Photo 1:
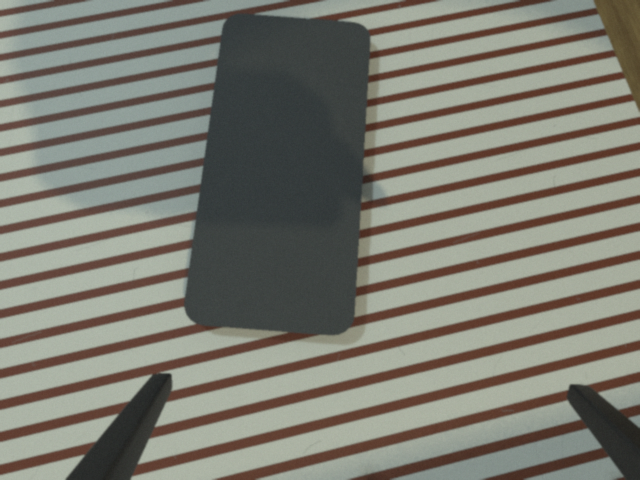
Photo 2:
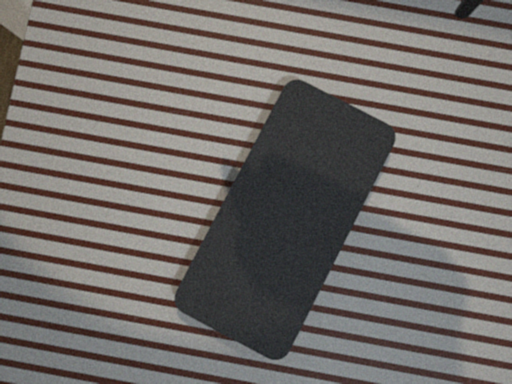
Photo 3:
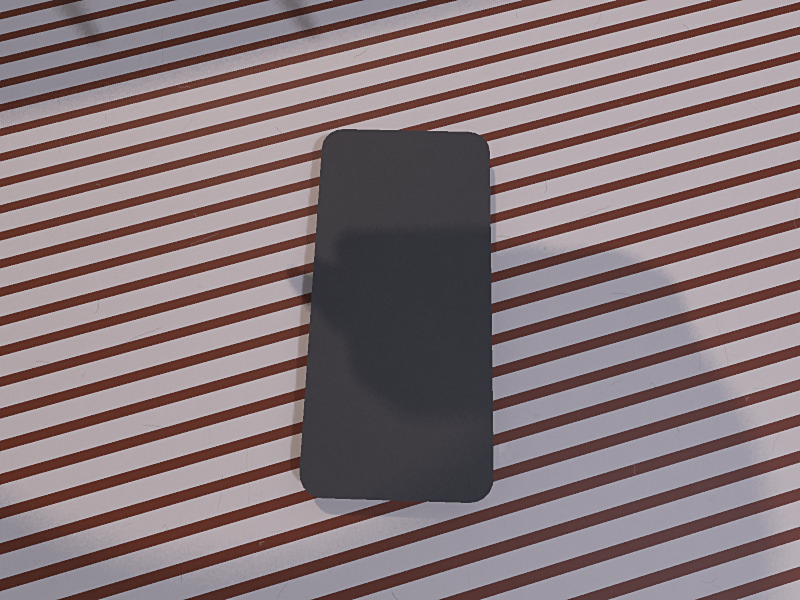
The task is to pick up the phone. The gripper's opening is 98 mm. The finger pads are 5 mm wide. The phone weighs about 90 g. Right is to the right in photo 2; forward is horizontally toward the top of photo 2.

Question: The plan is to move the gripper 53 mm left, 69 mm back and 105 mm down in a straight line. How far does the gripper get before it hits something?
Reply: About 111 mm
